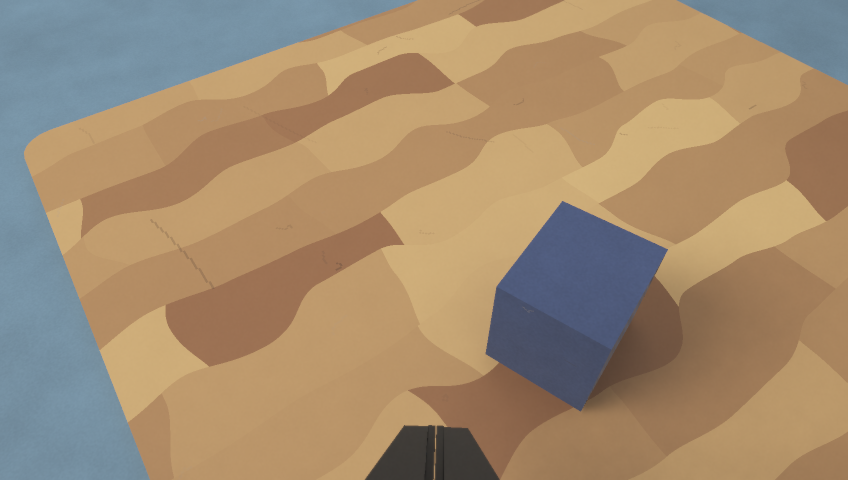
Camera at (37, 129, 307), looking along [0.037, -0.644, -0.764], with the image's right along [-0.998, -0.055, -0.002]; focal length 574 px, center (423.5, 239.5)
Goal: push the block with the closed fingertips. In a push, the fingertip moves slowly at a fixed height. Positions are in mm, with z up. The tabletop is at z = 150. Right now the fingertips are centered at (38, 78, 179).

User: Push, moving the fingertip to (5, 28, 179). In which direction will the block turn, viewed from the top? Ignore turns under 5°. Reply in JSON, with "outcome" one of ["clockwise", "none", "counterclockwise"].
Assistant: {"outcome": "clockwise"}

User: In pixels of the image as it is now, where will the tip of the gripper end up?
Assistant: (560, 265)

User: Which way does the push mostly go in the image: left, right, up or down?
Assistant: up
